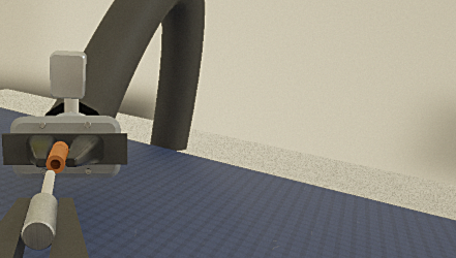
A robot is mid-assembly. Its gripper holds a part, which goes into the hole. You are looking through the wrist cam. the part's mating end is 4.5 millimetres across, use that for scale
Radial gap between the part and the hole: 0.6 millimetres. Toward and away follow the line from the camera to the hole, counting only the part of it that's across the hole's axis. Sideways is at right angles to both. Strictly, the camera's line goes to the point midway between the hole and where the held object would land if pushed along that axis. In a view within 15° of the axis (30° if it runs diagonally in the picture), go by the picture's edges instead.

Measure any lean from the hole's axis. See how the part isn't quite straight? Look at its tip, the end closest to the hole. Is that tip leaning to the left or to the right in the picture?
Left
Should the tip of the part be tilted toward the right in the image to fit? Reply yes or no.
yes
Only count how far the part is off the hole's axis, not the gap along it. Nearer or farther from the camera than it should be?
nearer
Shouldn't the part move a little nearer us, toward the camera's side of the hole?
No
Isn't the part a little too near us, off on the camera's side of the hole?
Yes
